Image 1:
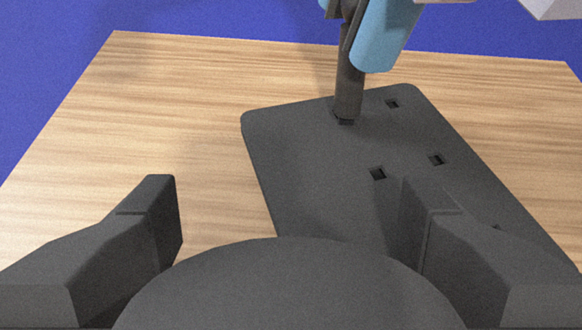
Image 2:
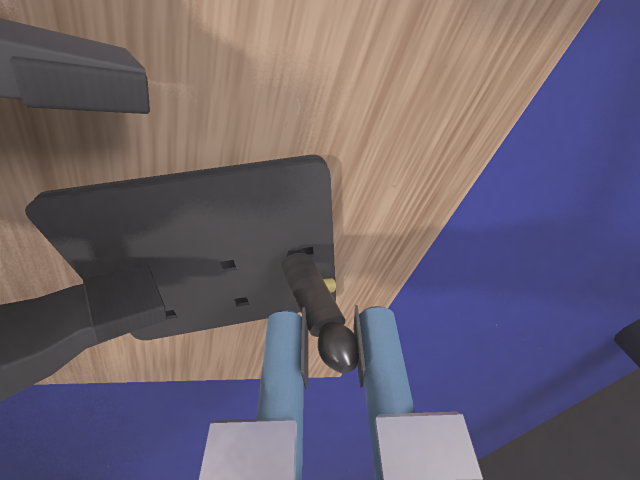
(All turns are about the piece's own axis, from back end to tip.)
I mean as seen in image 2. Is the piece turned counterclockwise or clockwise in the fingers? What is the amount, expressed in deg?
Clockwise, 21°
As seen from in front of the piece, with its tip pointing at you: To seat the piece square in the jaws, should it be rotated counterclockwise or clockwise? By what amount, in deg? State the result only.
Clockwise, 21°
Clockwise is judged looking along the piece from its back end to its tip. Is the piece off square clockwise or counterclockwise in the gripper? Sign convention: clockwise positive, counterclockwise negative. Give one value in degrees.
21
